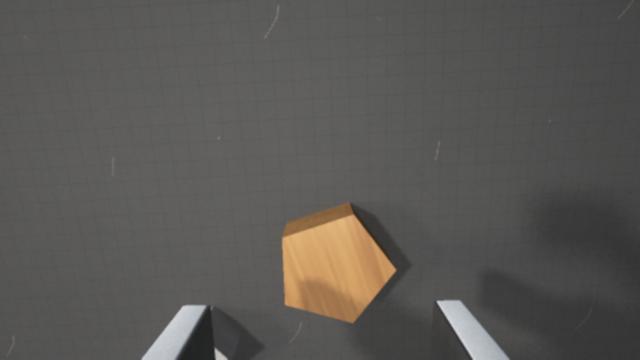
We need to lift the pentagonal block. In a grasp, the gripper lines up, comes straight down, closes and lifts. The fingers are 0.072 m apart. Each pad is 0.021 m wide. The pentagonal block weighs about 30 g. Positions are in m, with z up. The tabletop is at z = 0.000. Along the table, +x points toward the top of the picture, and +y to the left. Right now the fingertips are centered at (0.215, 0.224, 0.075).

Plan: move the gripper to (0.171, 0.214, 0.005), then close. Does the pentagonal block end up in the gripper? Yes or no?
No

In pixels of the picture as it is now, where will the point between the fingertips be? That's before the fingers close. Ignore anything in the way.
(339, 315)
